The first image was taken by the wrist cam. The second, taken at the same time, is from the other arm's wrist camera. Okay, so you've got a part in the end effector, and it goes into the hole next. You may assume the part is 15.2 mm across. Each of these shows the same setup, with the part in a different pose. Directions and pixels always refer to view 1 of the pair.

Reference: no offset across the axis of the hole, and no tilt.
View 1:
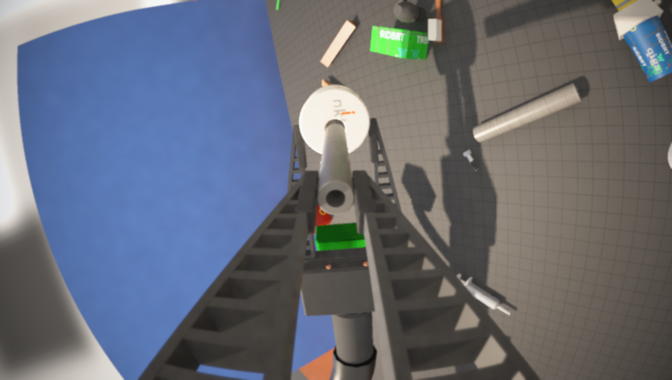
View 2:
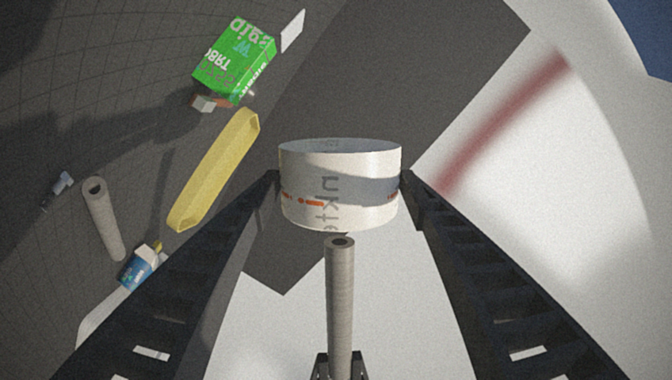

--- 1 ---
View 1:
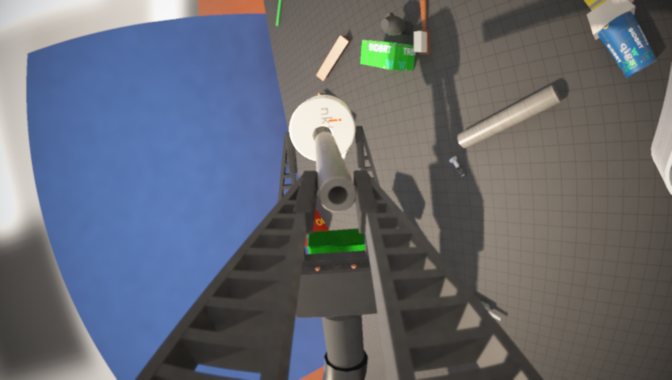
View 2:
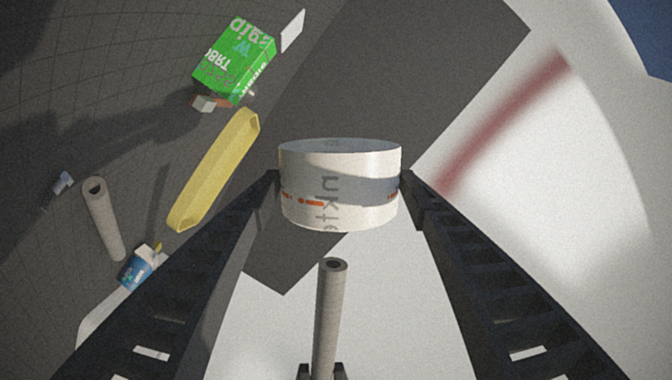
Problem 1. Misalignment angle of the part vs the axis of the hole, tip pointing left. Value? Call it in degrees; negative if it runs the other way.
+6
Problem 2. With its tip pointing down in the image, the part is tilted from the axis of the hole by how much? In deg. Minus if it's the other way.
+1
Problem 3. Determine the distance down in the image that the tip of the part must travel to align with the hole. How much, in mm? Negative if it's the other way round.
+0.8
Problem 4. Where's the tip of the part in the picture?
(324, 141)
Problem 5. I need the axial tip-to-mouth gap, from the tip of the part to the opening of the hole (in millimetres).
28.3

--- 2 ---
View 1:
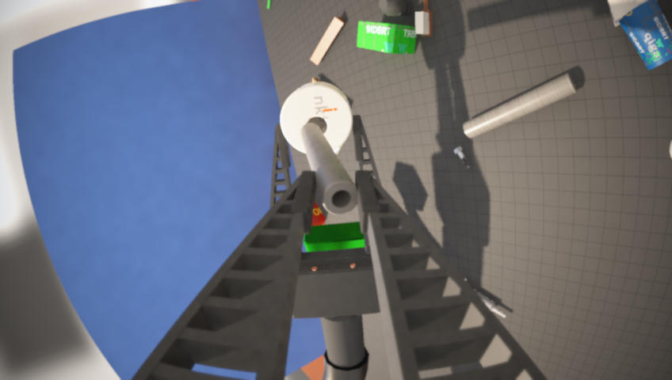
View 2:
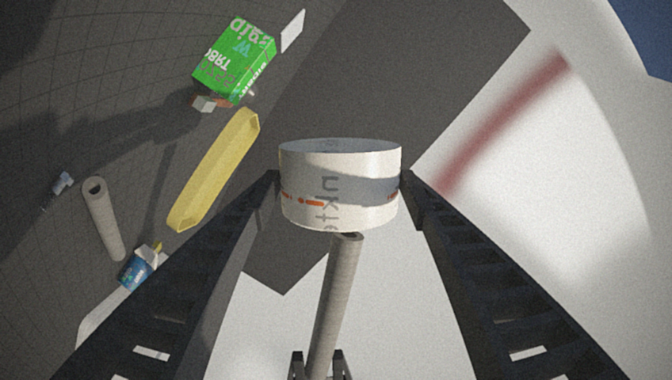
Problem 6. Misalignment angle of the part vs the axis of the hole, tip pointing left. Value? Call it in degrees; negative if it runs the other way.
+11
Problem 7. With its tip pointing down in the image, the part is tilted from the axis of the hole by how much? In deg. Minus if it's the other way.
-1
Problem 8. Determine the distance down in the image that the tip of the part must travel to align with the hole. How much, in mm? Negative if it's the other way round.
-2.0
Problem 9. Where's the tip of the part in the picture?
(310, 132)
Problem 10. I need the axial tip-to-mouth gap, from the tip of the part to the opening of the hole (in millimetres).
10.5

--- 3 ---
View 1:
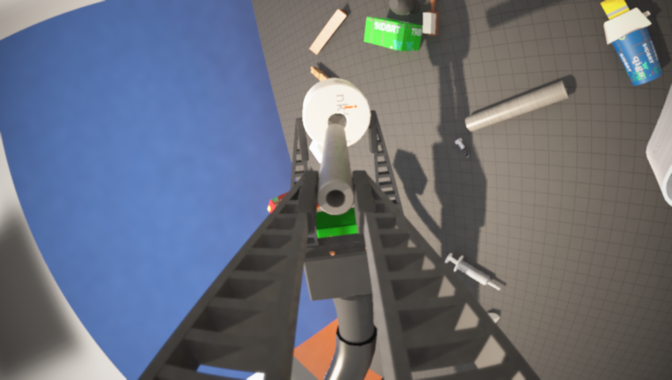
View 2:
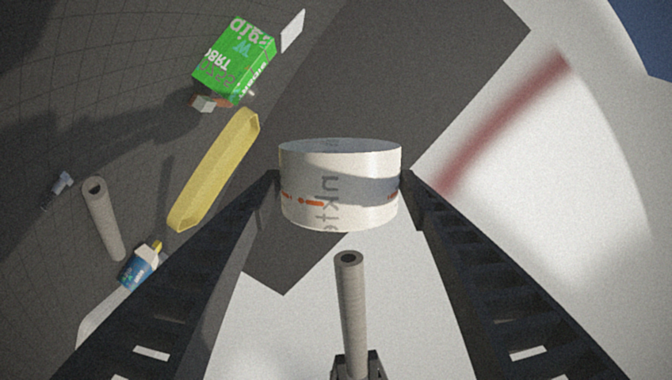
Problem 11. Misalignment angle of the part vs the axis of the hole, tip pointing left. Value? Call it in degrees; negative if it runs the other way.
-4
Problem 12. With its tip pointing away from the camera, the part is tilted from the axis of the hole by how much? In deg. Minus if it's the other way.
+6
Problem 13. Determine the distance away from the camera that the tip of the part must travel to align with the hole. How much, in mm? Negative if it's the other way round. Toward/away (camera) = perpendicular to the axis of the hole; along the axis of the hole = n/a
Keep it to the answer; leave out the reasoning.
-0.2
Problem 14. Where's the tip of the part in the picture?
(335, 133)
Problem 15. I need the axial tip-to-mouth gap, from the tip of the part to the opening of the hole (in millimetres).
23.8

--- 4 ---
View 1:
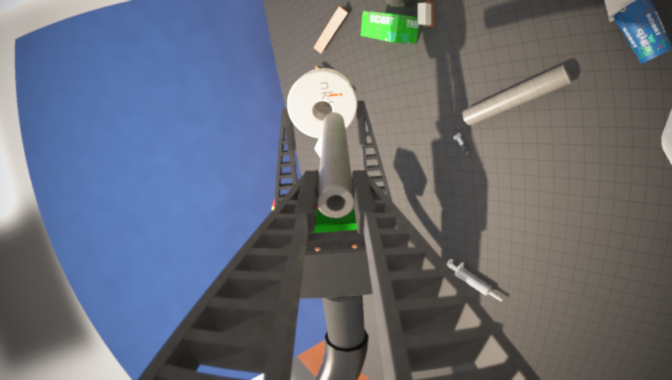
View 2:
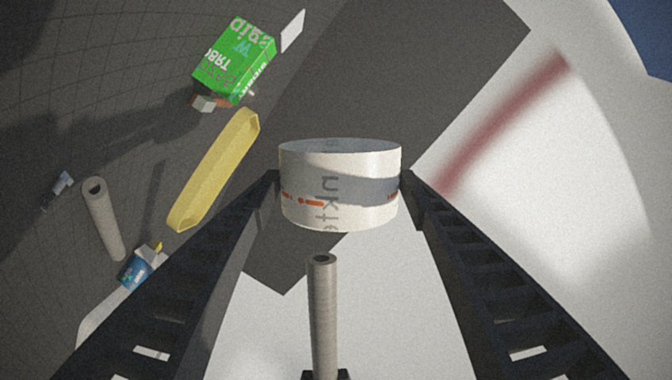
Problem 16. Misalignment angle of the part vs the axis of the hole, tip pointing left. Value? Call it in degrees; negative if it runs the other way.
+1
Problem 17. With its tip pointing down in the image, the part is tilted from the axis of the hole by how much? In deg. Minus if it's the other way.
-4
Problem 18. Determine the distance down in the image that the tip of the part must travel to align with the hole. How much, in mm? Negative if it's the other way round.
-3.9
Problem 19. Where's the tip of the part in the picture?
(334, 122)
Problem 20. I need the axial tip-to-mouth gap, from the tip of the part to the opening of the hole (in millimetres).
21.9
